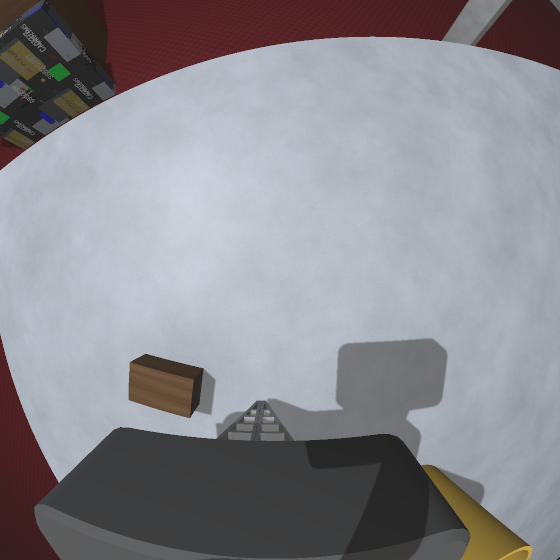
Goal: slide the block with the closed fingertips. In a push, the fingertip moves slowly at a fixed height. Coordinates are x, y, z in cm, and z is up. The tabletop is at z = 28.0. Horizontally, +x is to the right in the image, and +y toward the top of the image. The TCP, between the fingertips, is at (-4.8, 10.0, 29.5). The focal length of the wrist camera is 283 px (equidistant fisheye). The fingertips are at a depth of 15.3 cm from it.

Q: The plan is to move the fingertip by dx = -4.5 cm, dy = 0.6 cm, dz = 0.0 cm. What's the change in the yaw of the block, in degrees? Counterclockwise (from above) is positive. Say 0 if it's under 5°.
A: 0

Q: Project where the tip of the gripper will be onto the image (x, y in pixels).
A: (185, 395)
